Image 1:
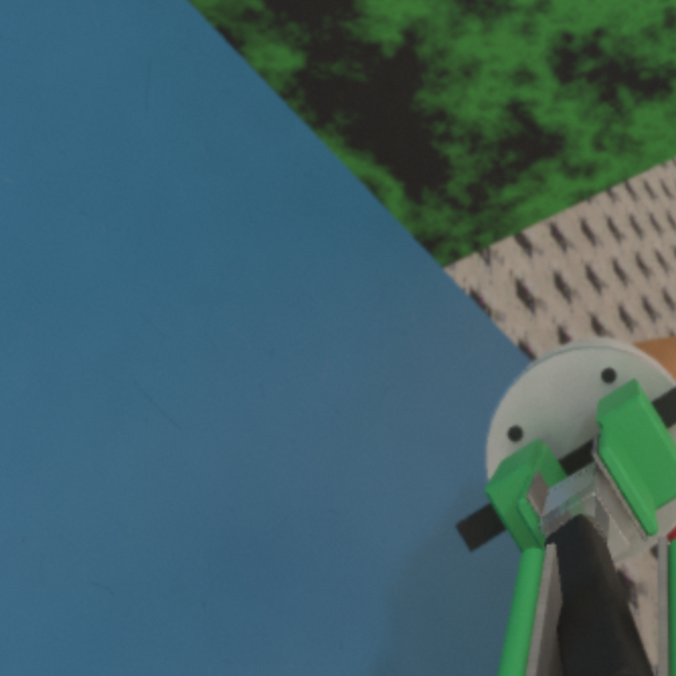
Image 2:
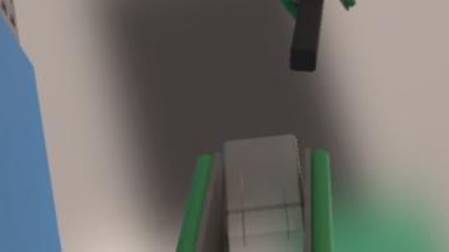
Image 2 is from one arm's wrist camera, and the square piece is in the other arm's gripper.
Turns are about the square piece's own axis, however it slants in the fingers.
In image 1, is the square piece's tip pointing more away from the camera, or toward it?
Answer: Away

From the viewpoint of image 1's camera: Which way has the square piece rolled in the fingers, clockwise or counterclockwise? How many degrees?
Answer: Counterclockwise, 32 deg

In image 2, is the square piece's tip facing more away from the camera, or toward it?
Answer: Toward

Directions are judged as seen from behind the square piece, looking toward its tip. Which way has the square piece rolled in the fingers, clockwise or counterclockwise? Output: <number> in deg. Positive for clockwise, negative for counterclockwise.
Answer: -32
